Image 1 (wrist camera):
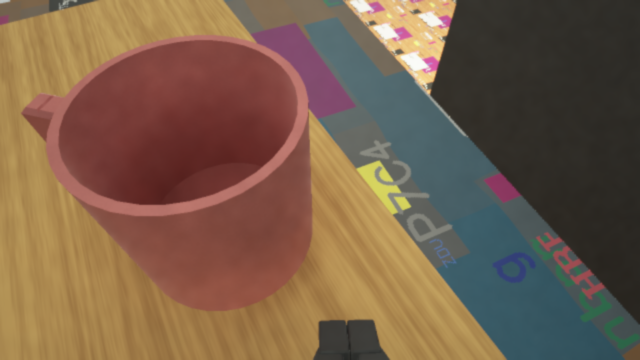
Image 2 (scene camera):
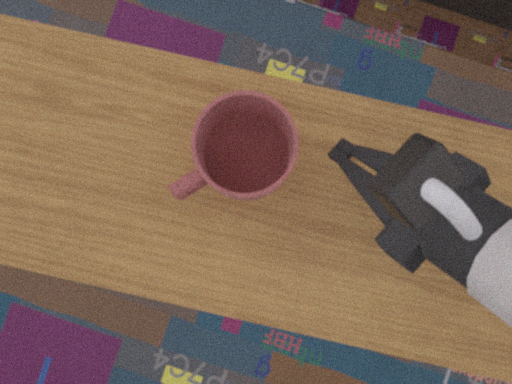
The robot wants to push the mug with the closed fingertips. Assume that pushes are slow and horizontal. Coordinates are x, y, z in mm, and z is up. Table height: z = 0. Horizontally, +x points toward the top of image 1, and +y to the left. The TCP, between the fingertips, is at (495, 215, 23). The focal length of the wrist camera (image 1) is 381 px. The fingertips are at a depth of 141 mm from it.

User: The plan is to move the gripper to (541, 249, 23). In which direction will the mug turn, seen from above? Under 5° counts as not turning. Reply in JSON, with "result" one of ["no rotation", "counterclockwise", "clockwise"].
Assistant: {"result": "counterclockwise"}

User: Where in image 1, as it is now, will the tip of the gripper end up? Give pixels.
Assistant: (266, 220)

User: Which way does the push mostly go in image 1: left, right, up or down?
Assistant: up

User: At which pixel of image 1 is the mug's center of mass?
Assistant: (202, 186)

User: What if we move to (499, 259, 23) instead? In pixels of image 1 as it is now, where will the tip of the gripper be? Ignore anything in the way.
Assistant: (230, 318)

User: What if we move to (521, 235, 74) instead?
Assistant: (284, 191)

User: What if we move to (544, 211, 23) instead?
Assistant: (352, 215)

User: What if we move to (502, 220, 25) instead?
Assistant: (332, 309)
